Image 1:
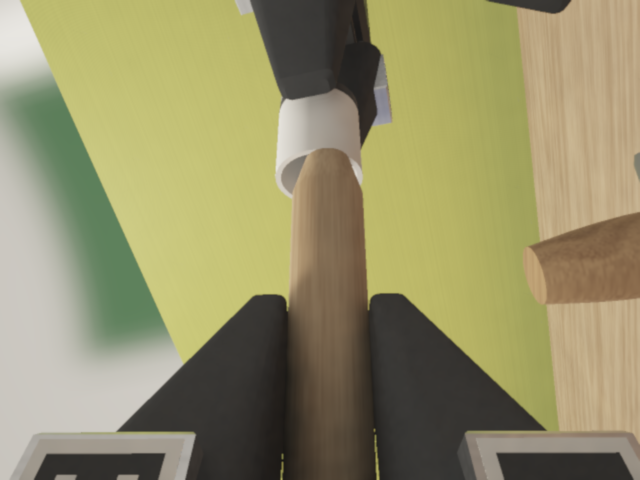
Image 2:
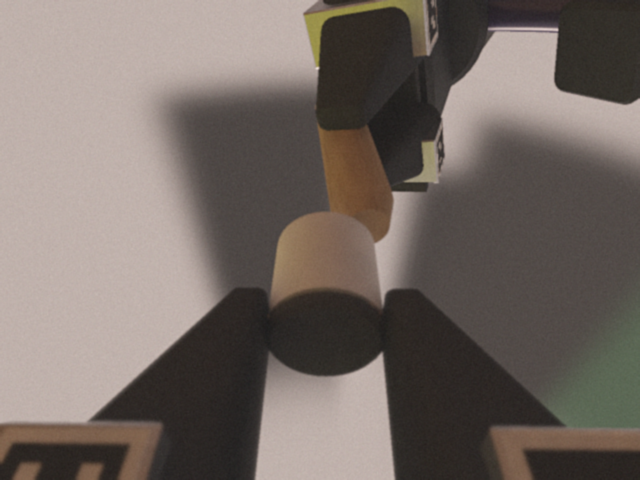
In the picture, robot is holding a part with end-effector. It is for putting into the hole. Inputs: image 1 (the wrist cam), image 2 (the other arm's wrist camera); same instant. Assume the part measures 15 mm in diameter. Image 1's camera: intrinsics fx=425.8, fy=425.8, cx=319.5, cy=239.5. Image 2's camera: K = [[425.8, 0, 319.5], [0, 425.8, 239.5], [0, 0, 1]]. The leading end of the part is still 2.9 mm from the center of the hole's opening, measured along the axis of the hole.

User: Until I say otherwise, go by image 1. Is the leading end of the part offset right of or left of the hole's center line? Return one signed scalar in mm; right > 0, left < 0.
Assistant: +2

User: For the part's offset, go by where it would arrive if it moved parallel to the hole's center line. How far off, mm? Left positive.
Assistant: -2 mm

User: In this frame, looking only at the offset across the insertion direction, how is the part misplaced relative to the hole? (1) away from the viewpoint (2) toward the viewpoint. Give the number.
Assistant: 2

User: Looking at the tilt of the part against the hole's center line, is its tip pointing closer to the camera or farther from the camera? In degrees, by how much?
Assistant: 5° closer

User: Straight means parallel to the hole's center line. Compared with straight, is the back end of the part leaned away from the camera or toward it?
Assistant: Away from the camera
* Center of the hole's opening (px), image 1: (319, 179)
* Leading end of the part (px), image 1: (327, 161)
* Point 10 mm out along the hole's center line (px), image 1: (319, 213)
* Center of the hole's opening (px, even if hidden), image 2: (326, 250)
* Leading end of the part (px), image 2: (367, 227)
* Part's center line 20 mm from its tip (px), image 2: (355, 181)
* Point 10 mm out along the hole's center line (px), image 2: (326, 223)
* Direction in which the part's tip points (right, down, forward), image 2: [0.06, 0.62, -0.78]
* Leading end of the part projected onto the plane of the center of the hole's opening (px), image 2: (368, 236)
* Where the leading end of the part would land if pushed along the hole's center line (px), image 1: (327, 151)

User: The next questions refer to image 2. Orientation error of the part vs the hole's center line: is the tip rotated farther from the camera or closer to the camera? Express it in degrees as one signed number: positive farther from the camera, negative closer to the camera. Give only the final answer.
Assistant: -1
